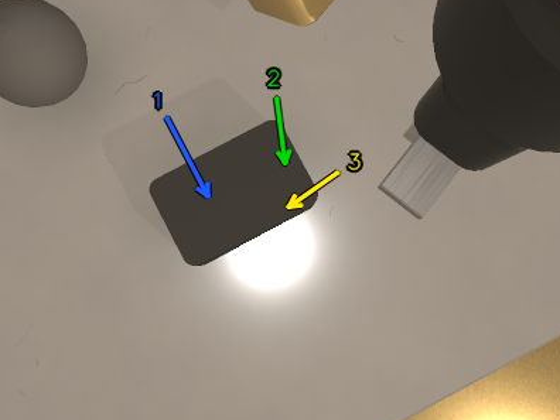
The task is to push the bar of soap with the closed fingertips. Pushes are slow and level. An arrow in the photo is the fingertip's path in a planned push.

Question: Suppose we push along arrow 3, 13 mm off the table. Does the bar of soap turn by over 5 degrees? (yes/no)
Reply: yes
